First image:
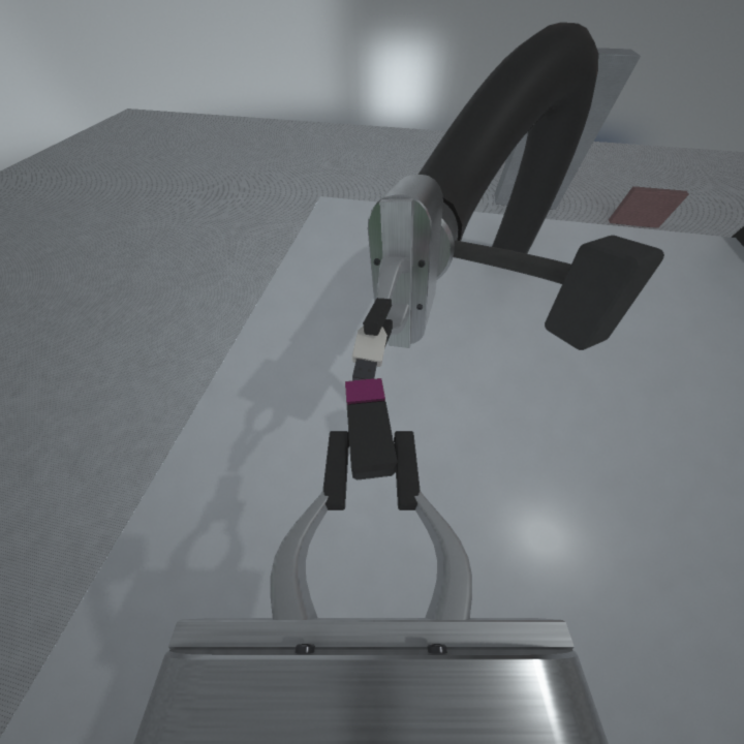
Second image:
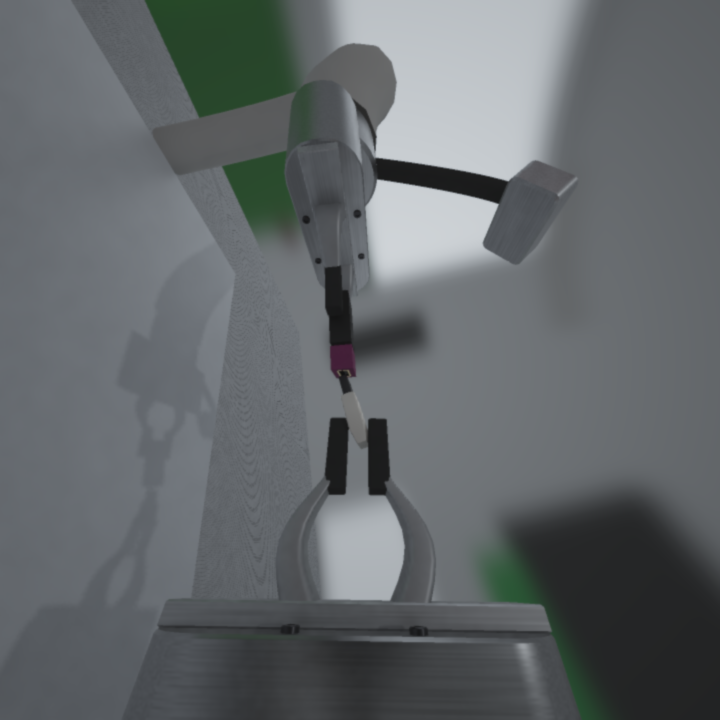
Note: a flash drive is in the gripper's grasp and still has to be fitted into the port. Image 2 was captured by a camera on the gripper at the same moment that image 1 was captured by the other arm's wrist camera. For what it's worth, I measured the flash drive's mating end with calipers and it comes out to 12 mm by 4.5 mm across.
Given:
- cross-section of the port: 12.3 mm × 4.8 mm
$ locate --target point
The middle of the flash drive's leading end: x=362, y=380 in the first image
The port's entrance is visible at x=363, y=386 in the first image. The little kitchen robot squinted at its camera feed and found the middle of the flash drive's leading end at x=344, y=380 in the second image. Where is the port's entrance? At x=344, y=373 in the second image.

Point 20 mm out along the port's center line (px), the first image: x=360, y=359
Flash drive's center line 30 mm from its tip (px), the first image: x=372, y=335
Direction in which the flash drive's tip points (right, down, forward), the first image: [-0.17, 0.88, -0.45]
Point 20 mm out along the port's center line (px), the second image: x=346, y=410
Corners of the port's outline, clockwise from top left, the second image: x=338, y=370, x=347, y=370, x=349, y=375, x=341, y=376
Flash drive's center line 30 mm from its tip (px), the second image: x=359, y=432
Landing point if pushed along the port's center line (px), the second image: x=344, y=373
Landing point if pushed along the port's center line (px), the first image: x=363, y=386

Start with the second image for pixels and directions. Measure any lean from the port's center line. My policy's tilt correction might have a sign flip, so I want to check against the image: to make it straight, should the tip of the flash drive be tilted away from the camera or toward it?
The tip should be tilted toward the camera.

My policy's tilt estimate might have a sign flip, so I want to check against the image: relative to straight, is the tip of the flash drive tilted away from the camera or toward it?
The tip is tilted away from the camera.

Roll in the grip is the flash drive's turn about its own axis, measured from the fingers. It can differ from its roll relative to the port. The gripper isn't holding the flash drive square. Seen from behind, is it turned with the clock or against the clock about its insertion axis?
It's turned against the clock.

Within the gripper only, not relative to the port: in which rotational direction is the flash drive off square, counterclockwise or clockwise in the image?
Counterclockwise

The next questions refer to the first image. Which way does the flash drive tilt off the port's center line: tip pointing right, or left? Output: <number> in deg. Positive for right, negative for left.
-17

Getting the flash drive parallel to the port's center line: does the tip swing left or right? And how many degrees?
Right, 17 degrees

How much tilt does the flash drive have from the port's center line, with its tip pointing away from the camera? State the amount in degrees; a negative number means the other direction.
13
